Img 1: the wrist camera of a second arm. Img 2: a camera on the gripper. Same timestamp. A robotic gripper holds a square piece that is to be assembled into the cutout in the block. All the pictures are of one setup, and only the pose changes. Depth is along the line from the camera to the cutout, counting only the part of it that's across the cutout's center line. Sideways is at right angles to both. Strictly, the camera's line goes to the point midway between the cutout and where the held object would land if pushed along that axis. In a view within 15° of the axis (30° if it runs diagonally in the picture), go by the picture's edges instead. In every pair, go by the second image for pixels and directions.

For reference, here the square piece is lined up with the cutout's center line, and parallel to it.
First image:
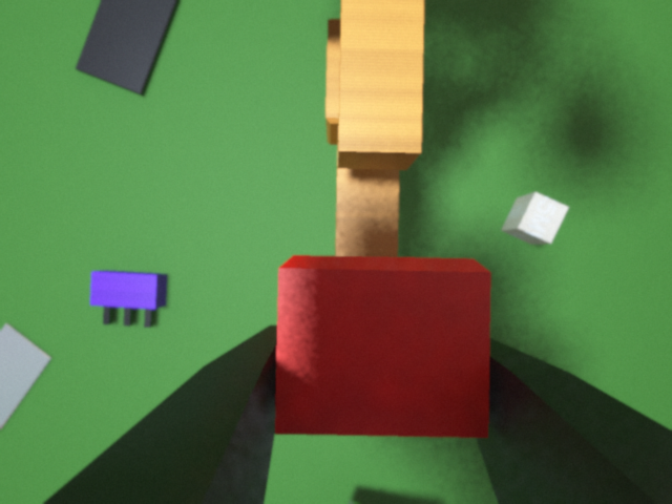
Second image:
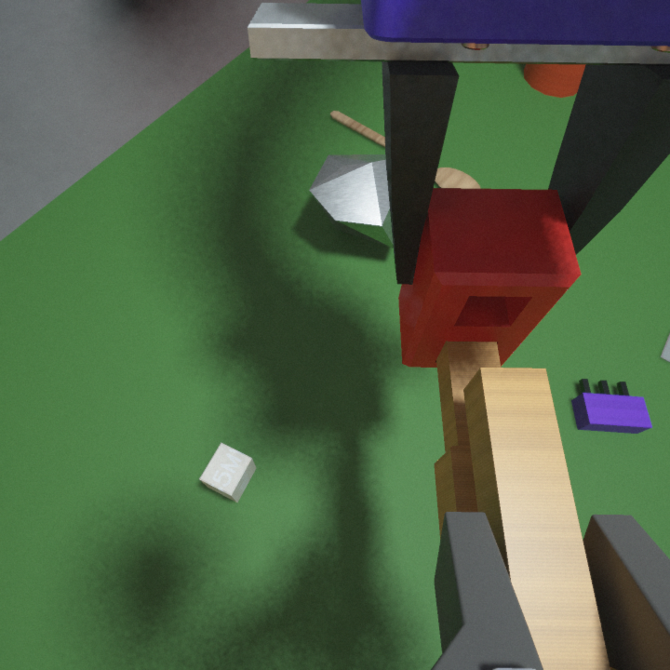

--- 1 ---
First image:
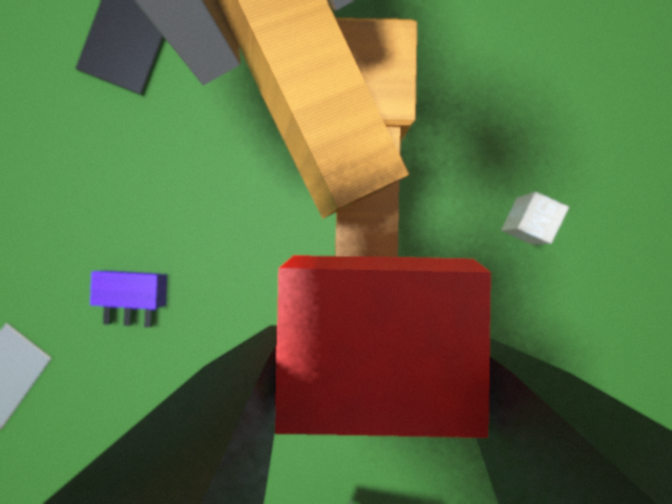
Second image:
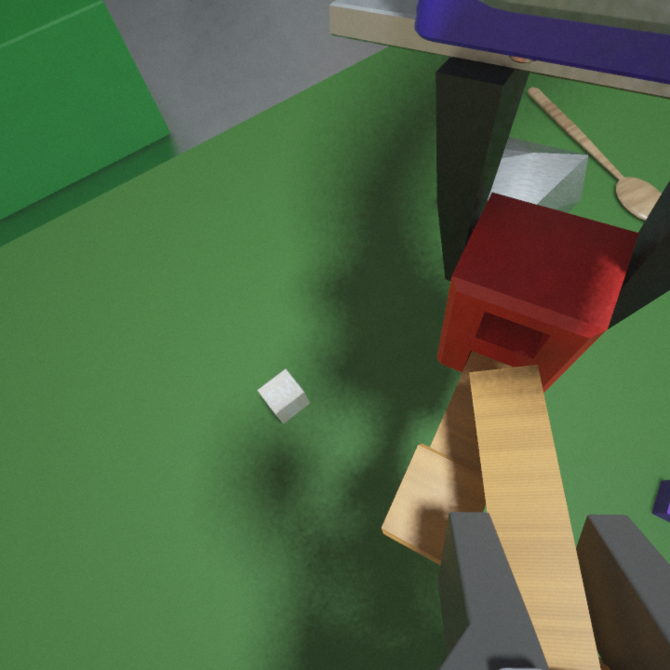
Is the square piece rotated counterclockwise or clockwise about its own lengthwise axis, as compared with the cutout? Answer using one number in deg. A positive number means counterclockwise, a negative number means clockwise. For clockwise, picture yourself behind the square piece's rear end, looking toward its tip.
13

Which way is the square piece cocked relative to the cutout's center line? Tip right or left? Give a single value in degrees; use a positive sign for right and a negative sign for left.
-27

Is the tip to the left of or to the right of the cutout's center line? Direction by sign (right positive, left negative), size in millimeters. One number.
2

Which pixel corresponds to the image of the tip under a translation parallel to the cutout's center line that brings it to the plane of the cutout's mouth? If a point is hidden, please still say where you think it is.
(519, 340)

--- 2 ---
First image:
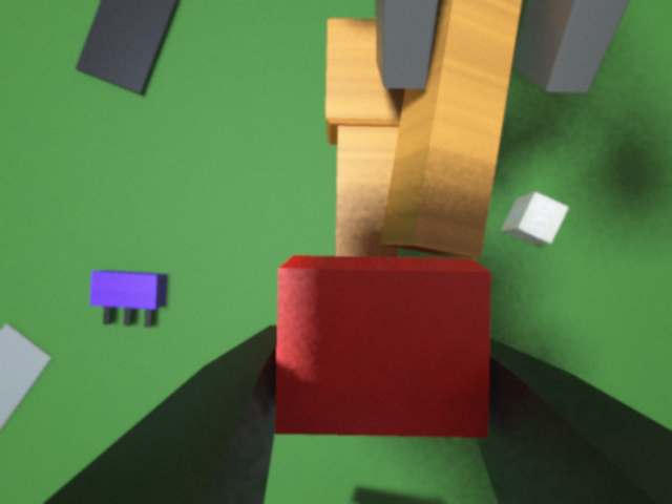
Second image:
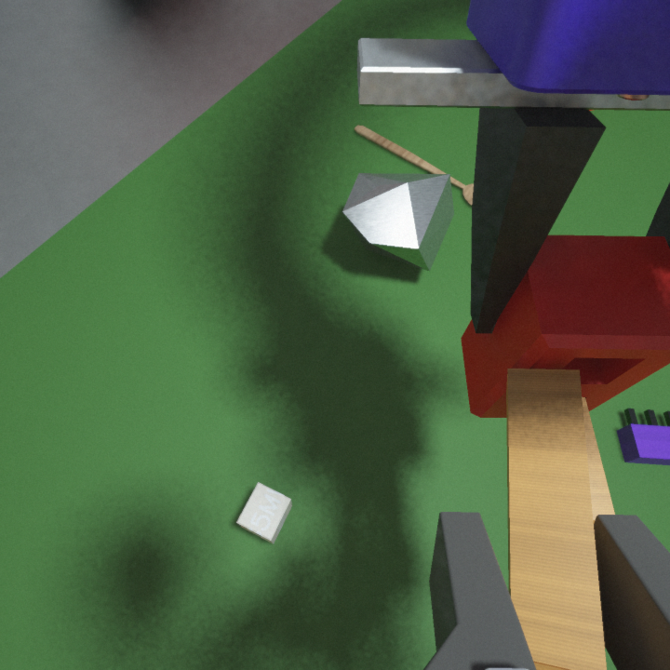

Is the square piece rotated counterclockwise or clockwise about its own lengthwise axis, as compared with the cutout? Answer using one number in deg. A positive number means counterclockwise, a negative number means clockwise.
18

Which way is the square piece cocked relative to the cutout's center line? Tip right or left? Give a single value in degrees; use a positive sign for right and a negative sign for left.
8

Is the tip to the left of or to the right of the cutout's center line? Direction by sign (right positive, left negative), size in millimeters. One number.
-12

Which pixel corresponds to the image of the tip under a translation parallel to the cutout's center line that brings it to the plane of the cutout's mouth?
(538, 376)

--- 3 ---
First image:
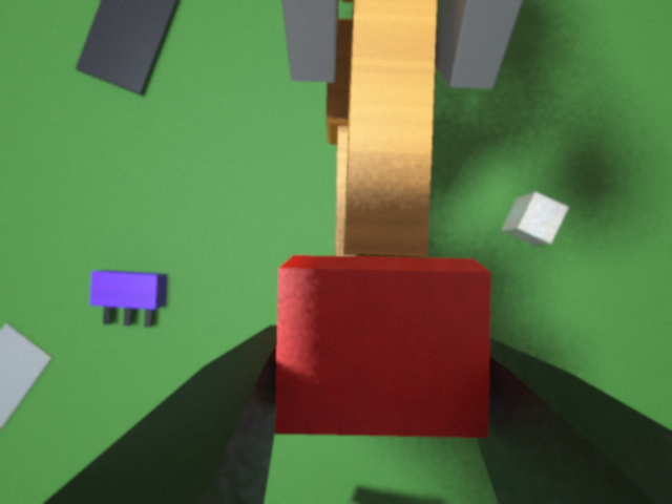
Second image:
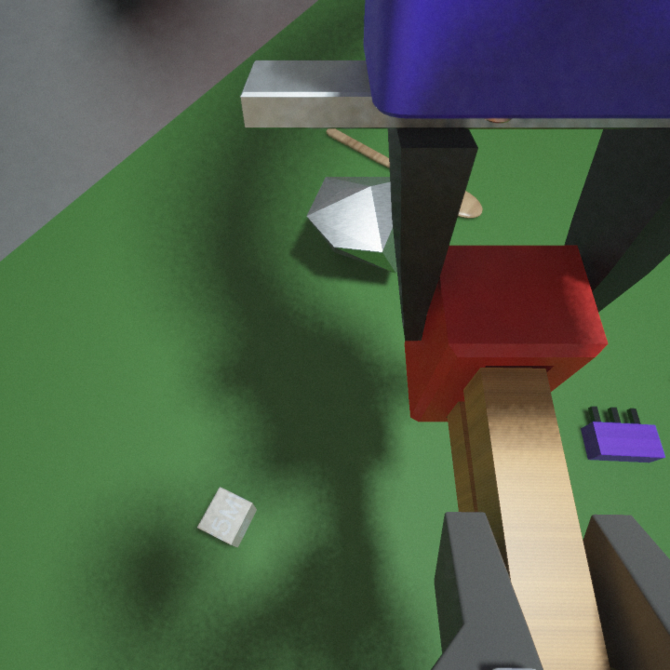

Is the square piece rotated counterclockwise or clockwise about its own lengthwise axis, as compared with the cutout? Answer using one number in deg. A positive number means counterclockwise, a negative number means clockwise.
0

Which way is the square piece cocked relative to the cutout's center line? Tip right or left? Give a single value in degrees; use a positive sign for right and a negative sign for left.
1

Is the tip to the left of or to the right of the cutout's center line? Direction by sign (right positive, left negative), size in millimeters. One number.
-2

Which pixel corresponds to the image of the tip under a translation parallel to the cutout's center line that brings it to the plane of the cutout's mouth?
(501, 378)

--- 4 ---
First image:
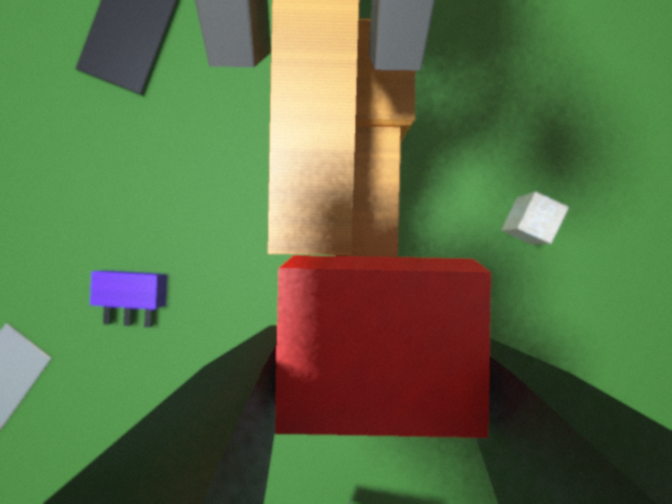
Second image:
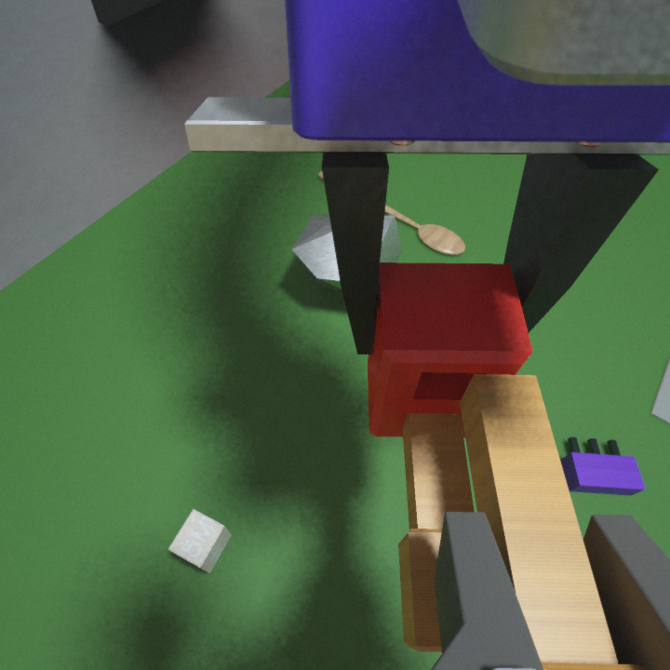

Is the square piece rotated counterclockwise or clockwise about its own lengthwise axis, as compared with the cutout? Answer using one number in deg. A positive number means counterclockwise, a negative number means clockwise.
-1

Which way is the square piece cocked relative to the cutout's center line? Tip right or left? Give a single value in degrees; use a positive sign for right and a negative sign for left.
-1

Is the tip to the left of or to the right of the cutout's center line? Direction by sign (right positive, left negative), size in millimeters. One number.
12

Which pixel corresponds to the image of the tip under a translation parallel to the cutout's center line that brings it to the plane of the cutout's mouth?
(495, 387)

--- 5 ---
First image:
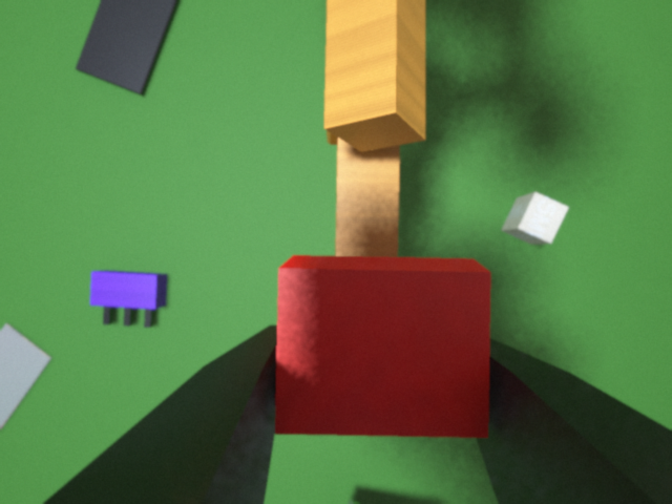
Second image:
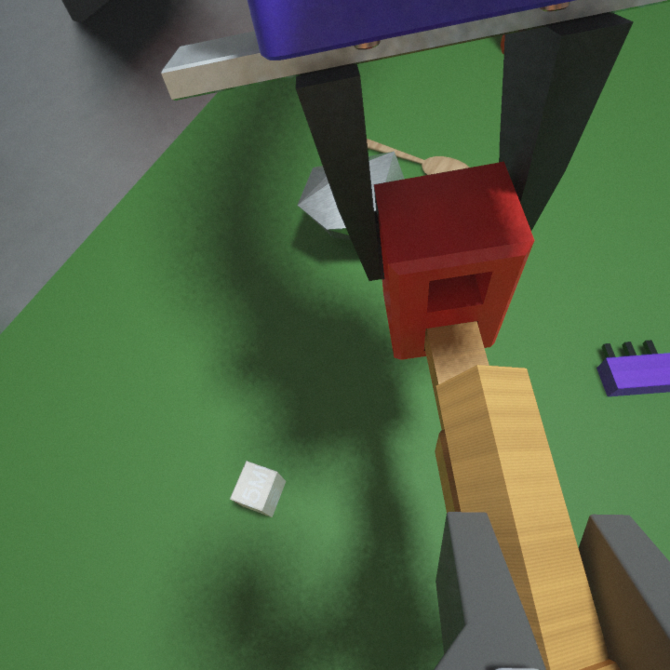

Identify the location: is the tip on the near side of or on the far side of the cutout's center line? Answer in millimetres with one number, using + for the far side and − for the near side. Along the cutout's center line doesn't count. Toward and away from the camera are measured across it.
0

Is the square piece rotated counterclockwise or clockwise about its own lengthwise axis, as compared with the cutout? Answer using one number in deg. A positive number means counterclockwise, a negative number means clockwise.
-32

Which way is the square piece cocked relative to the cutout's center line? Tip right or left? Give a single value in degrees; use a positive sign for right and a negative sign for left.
1

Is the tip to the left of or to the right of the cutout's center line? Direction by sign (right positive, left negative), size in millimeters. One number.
0

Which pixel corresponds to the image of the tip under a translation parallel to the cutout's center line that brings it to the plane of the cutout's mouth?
(457, 293)
